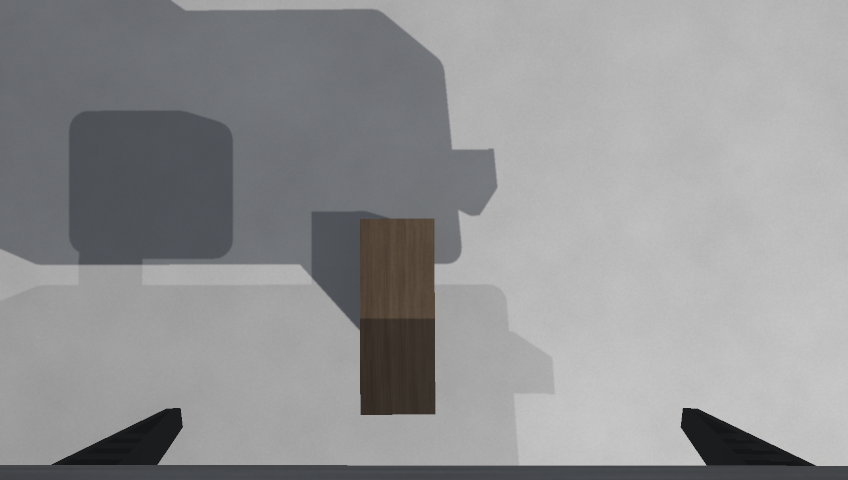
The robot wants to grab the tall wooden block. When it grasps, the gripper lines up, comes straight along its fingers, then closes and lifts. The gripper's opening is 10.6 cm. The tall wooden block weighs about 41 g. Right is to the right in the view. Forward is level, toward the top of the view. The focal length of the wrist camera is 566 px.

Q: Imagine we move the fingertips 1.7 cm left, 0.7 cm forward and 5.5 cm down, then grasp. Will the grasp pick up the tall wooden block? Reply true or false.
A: true

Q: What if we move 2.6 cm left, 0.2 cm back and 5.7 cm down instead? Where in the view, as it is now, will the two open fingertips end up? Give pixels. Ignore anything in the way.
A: (177, 371) and (516, 370)

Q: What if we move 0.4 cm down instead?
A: (189, 412) and (673, 412)
